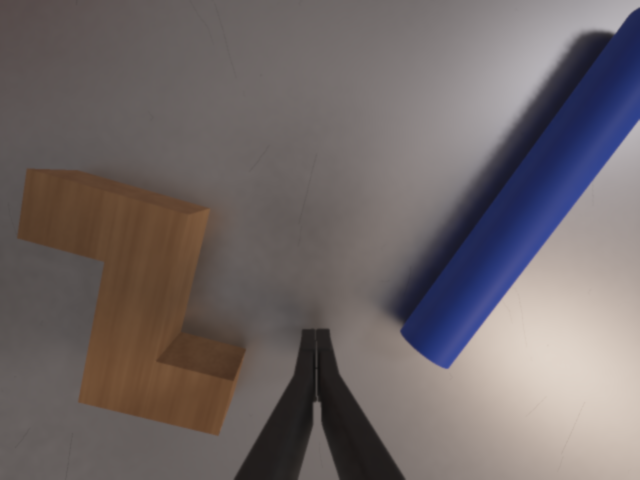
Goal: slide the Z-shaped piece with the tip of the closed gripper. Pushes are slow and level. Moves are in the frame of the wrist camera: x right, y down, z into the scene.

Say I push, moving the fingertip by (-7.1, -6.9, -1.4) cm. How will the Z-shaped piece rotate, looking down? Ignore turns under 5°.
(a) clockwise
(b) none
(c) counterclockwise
c

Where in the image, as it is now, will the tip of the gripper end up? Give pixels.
(127, 183)

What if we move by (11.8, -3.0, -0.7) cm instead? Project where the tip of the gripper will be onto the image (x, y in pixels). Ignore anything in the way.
(612, 284)

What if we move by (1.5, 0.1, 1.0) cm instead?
(349, 348)

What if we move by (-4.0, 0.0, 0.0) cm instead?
(220, 353)
